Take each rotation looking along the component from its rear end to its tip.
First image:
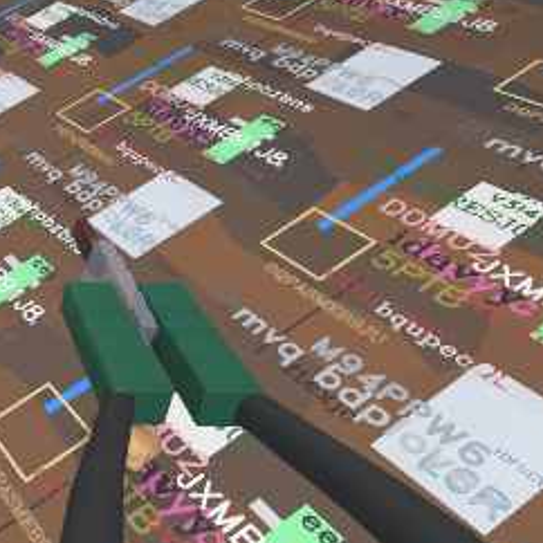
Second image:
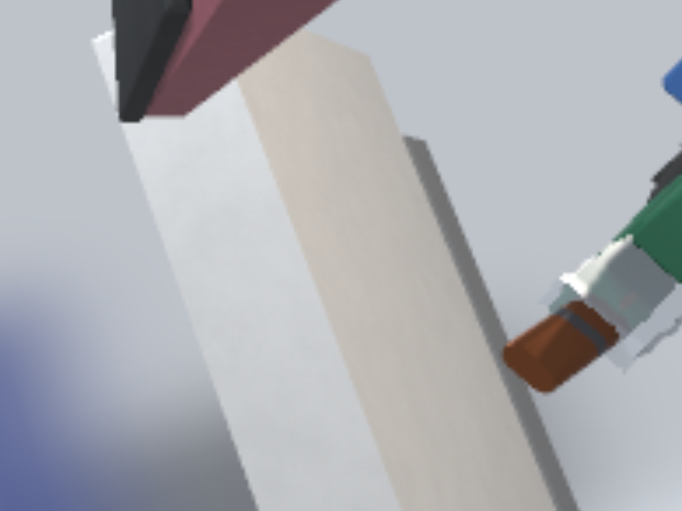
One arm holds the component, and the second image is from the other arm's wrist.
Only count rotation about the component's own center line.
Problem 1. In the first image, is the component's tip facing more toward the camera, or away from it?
away
